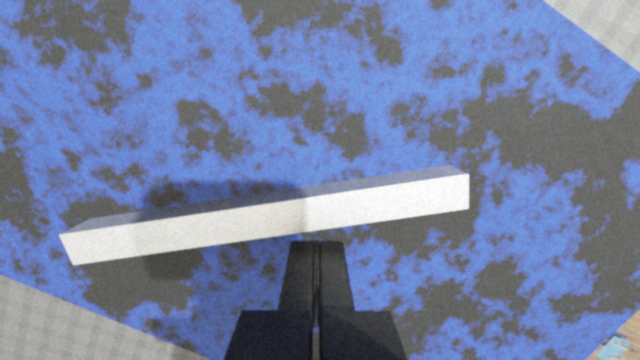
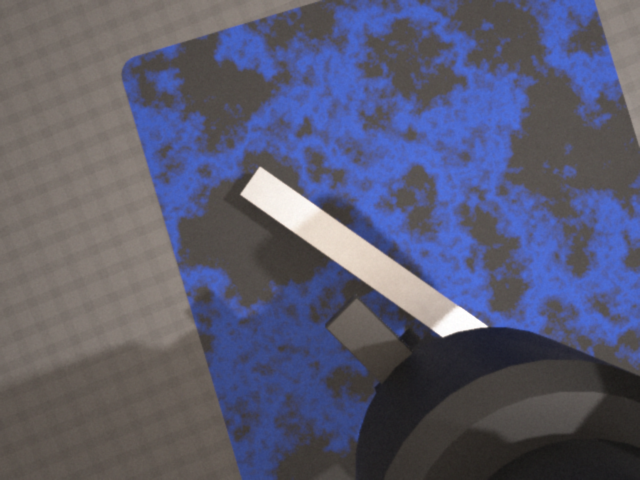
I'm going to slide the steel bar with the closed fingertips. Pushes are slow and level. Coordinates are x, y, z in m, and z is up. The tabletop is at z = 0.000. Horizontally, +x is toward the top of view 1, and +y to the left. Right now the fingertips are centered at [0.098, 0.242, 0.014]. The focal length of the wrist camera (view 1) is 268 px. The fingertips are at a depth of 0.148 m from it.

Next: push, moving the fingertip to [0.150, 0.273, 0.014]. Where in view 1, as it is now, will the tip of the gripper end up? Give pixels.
[254, 165]

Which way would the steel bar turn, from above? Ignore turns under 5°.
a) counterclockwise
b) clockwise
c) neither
a

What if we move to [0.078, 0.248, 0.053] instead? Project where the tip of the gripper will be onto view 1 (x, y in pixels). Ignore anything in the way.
[303, 349]
